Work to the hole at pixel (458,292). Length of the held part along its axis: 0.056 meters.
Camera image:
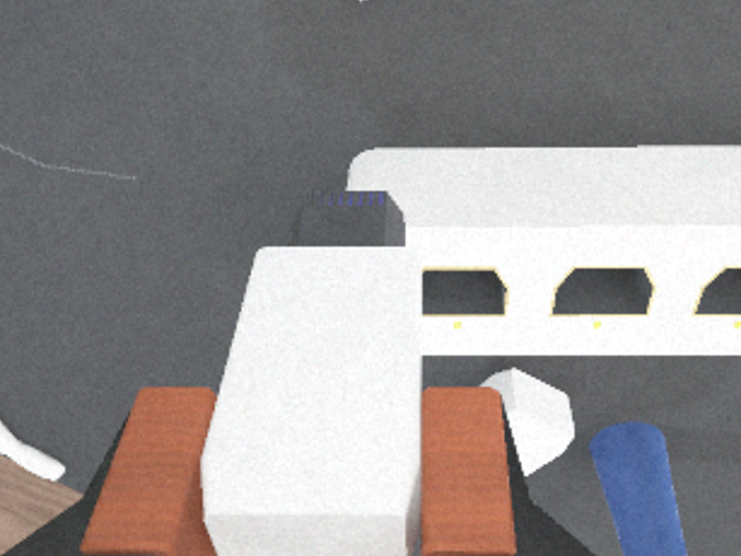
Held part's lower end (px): [349, 220]
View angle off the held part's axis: 39°
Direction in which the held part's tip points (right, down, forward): [0.01, -0.64, 0.77]
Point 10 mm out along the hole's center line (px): [460, 330]
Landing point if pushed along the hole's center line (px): [352, 198]
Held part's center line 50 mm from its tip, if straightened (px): [316, 492]
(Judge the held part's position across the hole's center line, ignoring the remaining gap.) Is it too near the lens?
Yes
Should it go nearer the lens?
No
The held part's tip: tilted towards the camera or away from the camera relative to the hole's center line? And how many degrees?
0°
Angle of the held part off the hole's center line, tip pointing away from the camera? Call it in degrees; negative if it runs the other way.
0
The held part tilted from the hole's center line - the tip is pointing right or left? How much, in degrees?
0°
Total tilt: 0°
